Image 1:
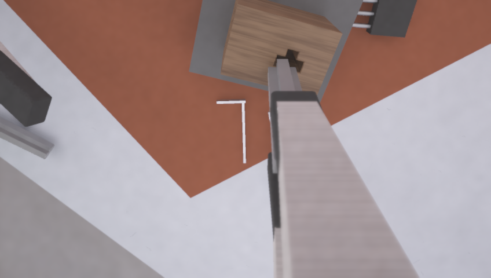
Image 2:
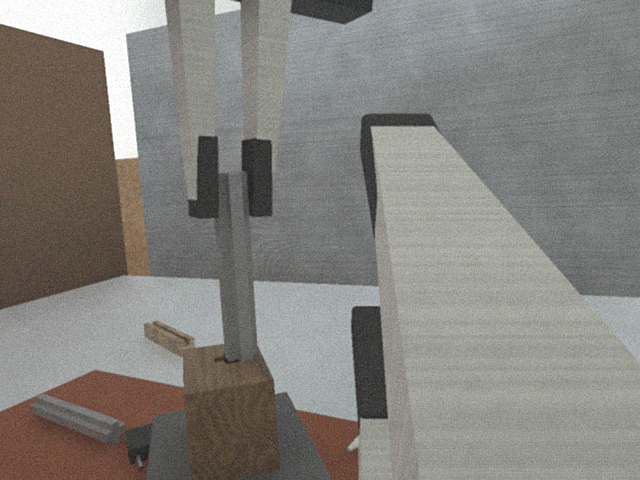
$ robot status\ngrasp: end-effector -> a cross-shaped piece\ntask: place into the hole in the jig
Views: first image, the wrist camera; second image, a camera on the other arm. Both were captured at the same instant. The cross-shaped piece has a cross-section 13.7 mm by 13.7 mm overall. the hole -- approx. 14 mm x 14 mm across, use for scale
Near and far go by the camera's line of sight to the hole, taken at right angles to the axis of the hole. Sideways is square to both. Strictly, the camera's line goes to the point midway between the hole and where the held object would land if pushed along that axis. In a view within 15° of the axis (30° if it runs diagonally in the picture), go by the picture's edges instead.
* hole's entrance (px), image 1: [288, 64]
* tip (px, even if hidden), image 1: [281, 72]
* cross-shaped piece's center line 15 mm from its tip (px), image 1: [283, 82]
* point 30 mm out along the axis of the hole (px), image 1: [298, 87]
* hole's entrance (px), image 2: [230, 357]
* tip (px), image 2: [241, 356]
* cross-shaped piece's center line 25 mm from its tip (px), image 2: [237, 303]
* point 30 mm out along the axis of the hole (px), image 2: [225, 292]
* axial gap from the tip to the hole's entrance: 0.5 mm
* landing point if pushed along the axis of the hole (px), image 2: [241, 357]
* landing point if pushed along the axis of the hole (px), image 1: [281, 71]

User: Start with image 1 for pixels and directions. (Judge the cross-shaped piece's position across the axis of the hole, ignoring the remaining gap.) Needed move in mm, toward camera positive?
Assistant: 2.3 mm

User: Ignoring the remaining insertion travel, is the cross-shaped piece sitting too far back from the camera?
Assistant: Yes.

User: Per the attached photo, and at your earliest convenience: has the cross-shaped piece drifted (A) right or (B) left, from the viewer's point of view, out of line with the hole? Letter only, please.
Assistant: B

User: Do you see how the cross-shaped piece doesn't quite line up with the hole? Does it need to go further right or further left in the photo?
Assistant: It needs to go further right.

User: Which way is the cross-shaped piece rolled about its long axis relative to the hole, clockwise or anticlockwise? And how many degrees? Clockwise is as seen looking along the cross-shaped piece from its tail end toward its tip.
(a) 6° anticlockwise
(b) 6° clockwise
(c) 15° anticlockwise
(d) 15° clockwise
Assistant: c

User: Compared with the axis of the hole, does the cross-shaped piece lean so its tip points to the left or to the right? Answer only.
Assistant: right

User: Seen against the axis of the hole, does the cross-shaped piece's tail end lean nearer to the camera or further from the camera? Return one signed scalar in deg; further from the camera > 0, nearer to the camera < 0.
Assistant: -2

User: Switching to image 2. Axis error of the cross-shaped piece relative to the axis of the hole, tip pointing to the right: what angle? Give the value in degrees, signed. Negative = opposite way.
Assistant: 0

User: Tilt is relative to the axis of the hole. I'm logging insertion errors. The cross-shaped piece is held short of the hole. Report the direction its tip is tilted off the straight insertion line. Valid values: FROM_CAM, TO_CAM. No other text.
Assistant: FROM_CAM

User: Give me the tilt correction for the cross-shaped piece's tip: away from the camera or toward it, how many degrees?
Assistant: Toward the camera, 3°
